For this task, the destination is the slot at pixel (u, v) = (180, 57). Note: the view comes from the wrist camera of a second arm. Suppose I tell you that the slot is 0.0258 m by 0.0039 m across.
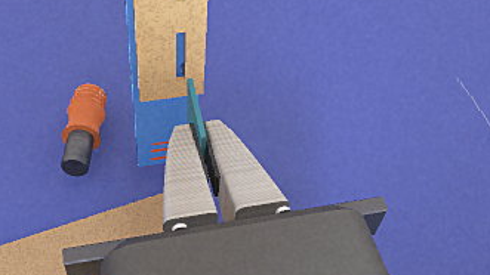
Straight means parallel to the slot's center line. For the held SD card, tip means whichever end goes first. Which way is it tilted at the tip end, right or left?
right
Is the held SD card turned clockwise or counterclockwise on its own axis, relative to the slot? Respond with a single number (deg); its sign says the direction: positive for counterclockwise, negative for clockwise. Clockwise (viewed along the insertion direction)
+0.4
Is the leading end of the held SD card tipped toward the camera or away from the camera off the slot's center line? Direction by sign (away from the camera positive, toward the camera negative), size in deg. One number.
+0.7
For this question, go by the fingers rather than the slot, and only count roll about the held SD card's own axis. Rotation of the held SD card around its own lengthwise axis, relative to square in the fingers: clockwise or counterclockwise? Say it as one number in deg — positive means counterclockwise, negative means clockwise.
0.0
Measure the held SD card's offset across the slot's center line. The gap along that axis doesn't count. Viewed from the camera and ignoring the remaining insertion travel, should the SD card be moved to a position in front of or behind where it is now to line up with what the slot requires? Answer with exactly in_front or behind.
in_front
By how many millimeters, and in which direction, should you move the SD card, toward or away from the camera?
16 mm toward the camera
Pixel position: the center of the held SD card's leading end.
(189,99)
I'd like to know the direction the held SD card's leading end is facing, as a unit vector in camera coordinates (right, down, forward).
[-0.13, -0.74, 0.66]
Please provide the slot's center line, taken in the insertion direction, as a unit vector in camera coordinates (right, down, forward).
[-0.18, -0.74, 0.65]
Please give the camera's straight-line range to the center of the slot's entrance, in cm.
24.8 cm
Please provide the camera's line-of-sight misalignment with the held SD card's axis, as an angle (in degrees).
45.6 degrees
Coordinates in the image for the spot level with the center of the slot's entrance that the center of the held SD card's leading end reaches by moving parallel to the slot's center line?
(185,84)
